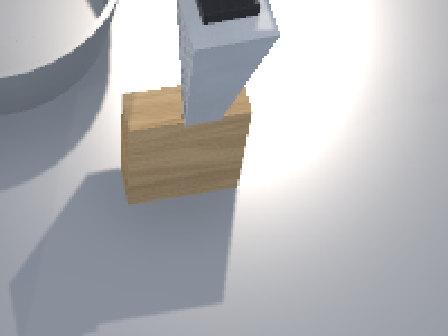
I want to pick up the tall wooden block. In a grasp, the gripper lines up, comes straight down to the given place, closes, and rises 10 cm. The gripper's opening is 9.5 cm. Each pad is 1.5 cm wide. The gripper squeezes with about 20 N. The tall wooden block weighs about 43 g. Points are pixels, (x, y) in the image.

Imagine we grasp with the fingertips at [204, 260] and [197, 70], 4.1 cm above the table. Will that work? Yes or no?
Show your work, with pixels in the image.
Way in: clear.
The fingers overlap it by 3.1 cm from their tips.
Width at the pads: 2.3 cm
Once gripped, the pads press on it head-on.
Weight: about 43 g
Center of mass: [182, 143], 0.7 cm horizontally from the middle of where it's gripped
The pads can hold that.
Answer: Yes
